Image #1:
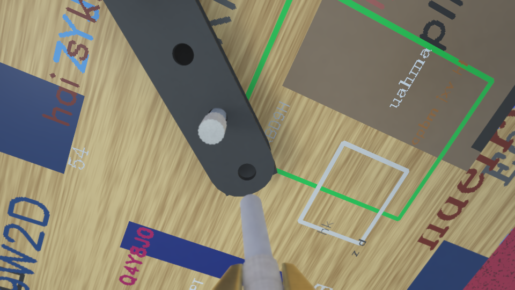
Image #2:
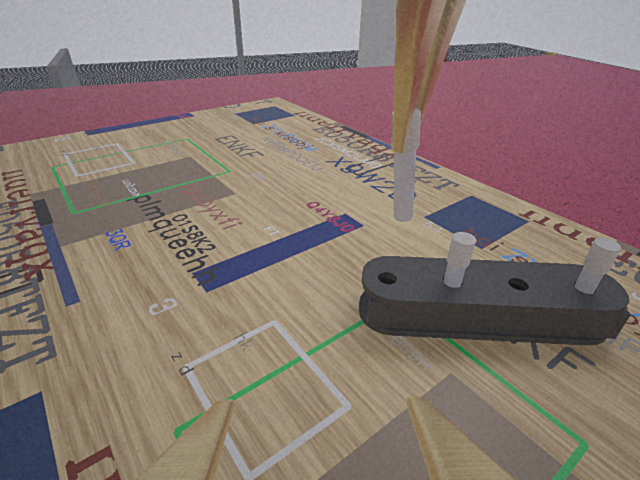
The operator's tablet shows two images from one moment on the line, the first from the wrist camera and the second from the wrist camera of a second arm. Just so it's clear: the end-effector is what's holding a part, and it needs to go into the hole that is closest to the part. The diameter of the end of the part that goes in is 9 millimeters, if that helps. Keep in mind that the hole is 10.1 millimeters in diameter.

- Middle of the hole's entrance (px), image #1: (247, 172)
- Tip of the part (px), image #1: (250, 202)
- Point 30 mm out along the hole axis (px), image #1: (247, 198)
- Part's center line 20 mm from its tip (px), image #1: (255, 235)
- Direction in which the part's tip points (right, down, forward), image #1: [-0.12, -0.41, 0.91]
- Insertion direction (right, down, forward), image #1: [-0.05, -0.32, 0.94]
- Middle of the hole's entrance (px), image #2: (387, 278)
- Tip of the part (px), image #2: (403, 217)
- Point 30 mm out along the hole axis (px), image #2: (394, 230)
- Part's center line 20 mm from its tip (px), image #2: (404, 178)
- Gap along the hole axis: 40 mm
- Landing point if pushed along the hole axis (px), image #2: (392, 281)
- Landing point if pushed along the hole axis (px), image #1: (249, 166)
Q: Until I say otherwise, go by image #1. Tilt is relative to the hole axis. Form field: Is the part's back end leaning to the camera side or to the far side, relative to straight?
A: The back end leans 5° to the far side.
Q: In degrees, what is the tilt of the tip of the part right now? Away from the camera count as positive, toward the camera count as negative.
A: -5°
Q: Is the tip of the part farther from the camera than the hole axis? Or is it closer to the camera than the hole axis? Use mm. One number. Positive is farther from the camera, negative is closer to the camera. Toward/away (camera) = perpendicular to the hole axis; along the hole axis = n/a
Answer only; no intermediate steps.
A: -3
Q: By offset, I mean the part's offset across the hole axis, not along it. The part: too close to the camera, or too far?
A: Too close
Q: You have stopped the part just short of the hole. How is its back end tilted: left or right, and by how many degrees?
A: Right, 4°
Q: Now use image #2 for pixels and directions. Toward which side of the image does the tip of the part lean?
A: Right
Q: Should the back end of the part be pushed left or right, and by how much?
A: Right, 6°
